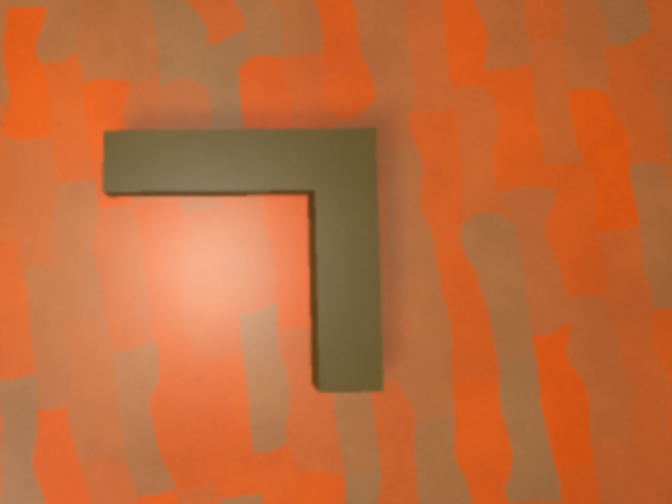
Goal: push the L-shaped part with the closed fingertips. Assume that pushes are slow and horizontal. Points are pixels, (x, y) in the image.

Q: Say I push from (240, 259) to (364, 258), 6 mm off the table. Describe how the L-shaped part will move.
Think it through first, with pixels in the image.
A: In the image, it goes mostly right.
The center of mass is at (282, 215).
The push's line passes below the center of mass.
Pushing right, below the center of mass, turns it counterclockwise.
Answer: It slides, and turns counterclockwise by about 15° (seen from above).
